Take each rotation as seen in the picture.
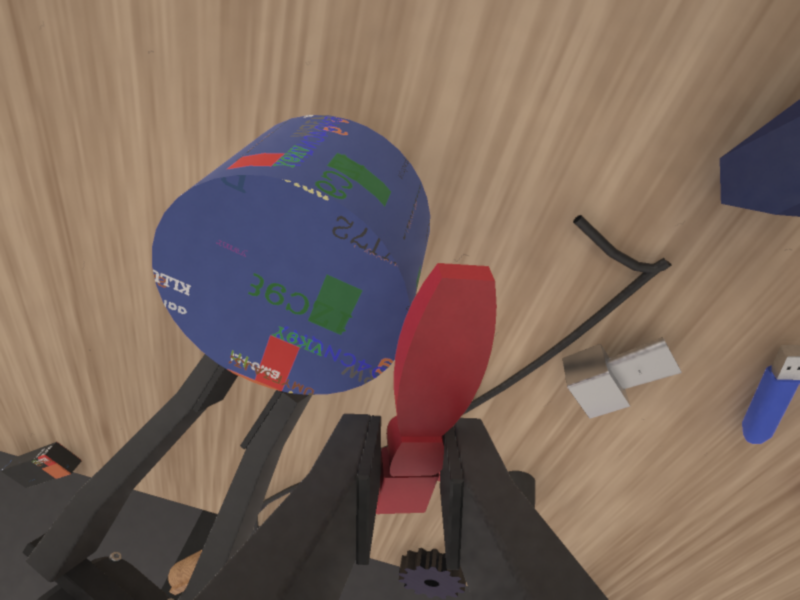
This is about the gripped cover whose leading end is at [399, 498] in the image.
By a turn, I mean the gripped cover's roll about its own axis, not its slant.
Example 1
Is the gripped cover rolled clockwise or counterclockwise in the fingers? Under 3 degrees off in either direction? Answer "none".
Counterclockwise
